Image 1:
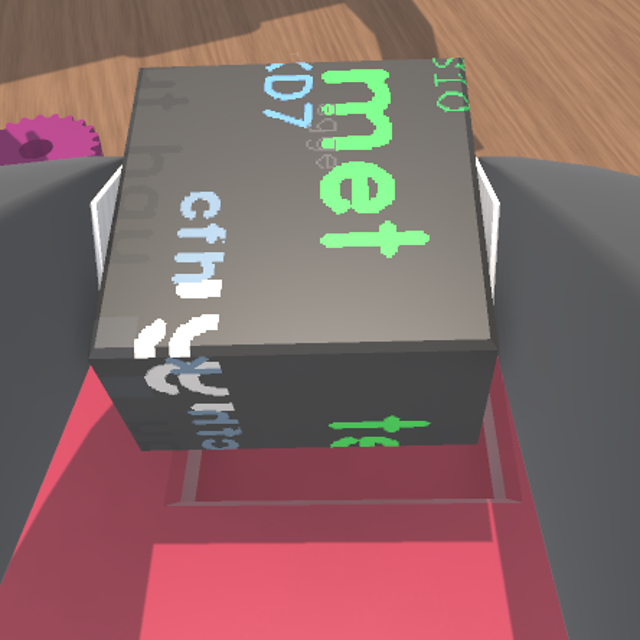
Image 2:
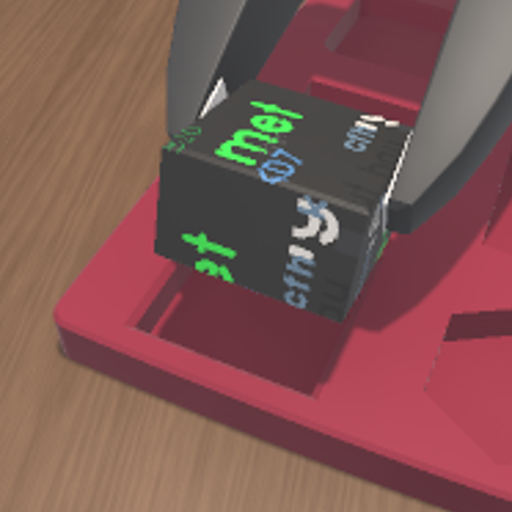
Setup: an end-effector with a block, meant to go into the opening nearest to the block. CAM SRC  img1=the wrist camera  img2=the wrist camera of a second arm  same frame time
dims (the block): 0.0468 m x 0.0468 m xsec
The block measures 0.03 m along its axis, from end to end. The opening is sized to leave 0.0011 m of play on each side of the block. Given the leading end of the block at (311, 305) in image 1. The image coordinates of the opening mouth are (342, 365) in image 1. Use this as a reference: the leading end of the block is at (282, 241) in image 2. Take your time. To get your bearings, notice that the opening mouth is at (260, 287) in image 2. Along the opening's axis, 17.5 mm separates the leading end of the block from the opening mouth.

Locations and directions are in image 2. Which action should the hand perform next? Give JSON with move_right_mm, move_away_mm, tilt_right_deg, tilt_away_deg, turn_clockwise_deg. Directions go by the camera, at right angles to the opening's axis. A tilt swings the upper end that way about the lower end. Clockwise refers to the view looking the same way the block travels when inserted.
{"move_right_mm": -5.2, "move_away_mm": -0.8, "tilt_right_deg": -6, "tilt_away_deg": -12, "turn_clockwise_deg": 0}
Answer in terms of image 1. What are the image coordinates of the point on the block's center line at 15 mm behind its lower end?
(304, 251)
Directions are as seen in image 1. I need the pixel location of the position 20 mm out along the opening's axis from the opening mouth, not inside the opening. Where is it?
(340, 281)
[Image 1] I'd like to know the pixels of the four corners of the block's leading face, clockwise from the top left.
(181, 194), (446, 187), (469, 440), (150, 447)
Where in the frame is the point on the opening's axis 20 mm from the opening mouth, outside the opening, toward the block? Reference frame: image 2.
(262, 235)
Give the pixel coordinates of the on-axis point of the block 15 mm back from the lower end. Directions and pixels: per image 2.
(292, 189)
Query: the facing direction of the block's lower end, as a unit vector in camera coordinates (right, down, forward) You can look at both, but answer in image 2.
[-0.14, 0.80, 0.58]
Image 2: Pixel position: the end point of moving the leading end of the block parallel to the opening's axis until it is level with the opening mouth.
(280, 286)
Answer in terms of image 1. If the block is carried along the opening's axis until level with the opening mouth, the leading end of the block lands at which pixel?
(315, 377)
